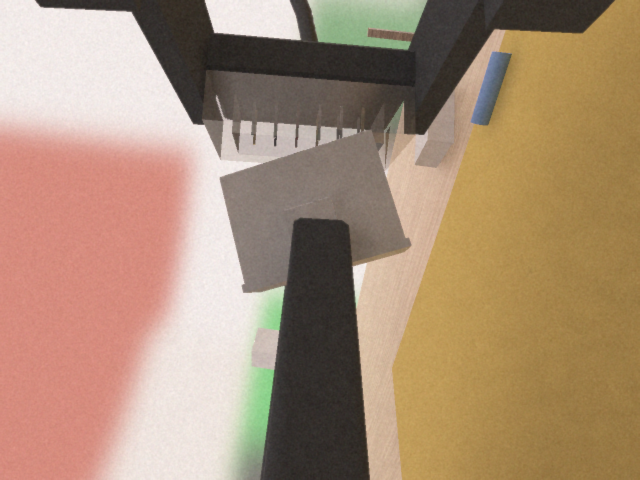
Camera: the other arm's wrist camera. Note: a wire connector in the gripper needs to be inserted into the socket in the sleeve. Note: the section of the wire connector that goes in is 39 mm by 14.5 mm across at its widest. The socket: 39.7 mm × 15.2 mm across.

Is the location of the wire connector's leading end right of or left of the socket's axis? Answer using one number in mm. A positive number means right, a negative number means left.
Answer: -2
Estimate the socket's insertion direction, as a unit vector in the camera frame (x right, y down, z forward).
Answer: [0.04, -0.99, 0.14]
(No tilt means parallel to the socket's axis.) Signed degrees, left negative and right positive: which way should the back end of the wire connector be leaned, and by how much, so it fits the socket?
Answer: -17.5°
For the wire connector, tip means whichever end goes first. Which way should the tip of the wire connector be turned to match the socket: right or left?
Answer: Right
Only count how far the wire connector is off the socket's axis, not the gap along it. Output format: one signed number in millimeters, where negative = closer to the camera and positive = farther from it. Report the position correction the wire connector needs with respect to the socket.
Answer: 5
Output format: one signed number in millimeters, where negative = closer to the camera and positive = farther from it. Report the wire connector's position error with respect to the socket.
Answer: -5
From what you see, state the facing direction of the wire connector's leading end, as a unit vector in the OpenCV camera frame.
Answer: [-0.26, -0.95, 0.16]
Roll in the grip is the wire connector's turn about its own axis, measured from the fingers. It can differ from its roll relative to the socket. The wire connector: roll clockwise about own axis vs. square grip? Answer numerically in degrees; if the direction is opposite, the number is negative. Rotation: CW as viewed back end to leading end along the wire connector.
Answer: -12.4
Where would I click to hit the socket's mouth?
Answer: (306, 149)
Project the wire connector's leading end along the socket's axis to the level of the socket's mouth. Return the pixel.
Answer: (299, 140)
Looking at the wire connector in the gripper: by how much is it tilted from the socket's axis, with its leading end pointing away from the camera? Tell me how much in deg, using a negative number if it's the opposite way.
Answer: 2.1
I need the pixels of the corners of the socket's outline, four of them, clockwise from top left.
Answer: (231, 132), (383, 143), (370, 163), (238, 154)
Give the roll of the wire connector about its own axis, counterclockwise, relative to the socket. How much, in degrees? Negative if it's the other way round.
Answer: 12.6
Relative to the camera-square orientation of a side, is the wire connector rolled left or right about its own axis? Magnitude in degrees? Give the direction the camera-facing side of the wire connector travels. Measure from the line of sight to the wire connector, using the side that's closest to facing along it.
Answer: 4.4° left
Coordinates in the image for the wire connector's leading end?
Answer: (298, 162)
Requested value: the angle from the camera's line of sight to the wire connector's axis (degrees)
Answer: 68.9
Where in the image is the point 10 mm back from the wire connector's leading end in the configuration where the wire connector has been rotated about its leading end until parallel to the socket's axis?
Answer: (296, 199)
